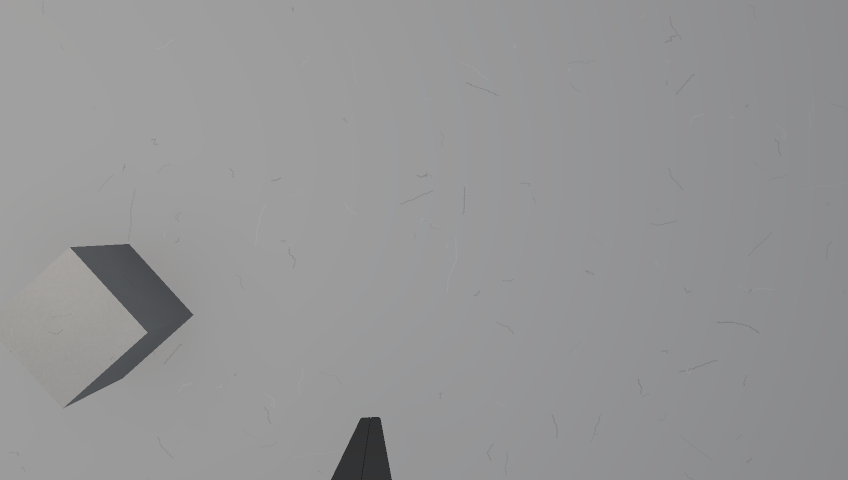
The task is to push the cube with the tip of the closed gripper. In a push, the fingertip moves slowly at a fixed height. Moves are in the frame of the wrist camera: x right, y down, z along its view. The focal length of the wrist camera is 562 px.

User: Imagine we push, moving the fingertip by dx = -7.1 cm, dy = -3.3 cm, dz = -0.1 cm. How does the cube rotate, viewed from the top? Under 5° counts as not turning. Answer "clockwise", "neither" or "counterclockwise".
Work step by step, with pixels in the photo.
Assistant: The push goes from [371, 425] to [127, 314].
In the photo, it goes mostly left.
The center of mass is at [98, 318]. Projected to the push's height, it's at [86, 322].
The push's line passes above the center of mass.
Pushing left, above the center of mass, turns it counterclockwise.
Answer: counterclockwise
